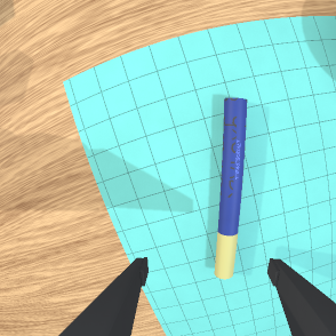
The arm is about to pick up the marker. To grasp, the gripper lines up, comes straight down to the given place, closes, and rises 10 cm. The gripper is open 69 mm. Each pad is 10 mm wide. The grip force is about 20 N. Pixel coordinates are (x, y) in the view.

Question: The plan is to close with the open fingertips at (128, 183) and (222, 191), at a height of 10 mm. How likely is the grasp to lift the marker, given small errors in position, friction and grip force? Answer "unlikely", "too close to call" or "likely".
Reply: unlikely
